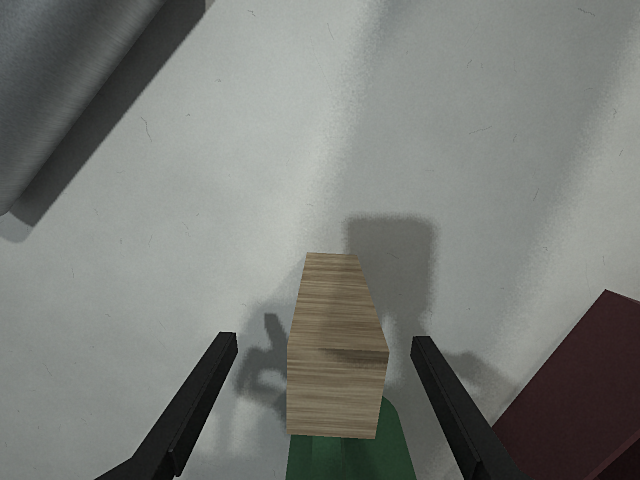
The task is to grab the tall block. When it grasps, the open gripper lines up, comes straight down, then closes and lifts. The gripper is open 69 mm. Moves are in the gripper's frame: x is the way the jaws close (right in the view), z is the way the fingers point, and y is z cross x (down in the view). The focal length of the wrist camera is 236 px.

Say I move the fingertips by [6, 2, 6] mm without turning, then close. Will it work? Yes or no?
Yes
